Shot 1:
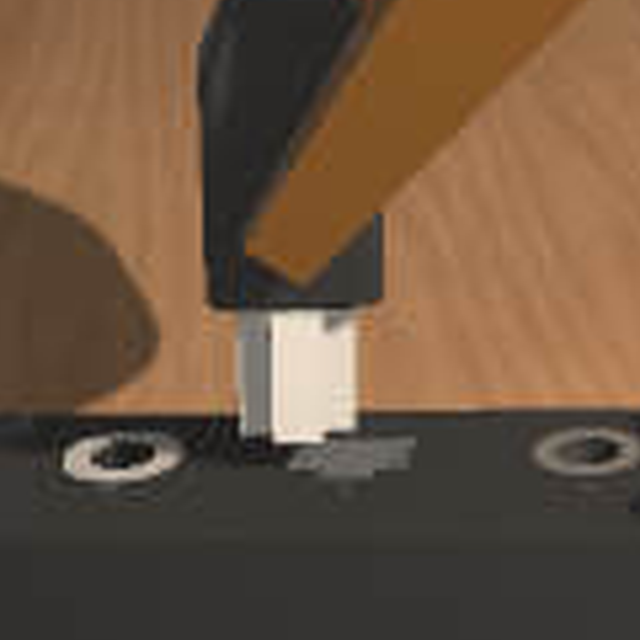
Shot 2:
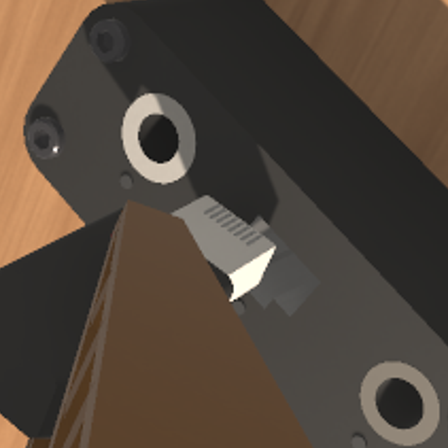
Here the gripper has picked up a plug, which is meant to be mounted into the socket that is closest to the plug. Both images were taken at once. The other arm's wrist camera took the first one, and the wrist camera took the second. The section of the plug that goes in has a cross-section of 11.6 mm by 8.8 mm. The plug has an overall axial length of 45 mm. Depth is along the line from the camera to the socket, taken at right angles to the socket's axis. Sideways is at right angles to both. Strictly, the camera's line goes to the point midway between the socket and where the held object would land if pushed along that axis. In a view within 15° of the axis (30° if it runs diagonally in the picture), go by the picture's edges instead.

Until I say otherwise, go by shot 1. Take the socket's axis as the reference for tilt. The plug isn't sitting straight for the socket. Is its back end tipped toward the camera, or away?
Toward

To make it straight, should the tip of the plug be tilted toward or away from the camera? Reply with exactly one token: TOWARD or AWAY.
TOWARD

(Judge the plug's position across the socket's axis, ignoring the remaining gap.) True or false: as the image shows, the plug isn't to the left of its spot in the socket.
False

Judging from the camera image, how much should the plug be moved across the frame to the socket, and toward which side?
5.4 mm toward the right

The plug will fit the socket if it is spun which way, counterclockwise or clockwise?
clockwise

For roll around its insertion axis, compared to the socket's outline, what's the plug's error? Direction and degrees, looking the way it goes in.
Counterclockwise 11°

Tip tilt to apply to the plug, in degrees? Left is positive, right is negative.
-3°

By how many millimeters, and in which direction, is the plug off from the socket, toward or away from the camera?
1.5 mm away from the camera

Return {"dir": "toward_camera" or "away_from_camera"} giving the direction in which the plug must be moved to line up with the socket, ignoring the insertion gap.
{"dir": "toward_camera"}
